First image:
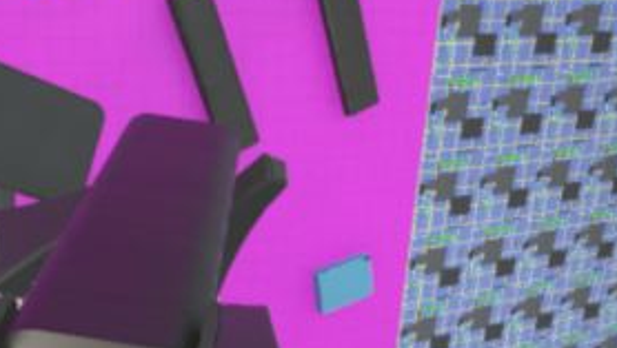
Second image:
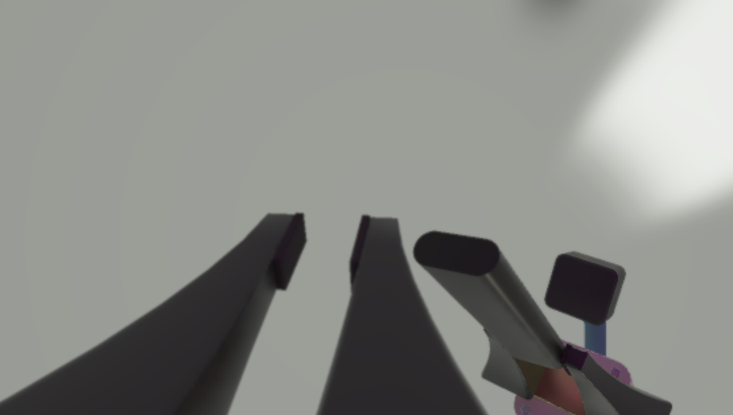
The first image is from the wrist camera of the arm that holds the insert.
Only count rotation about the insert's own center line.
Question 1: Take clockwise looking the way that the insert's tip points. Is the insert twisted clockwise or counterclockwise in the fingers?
clockwise

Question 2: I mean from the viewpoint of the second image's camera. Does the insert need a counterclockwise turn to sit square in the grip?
no

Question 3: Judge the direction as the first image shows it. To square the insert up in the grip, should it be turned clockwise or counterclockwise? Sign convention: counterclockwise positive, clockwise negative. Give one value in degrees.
7
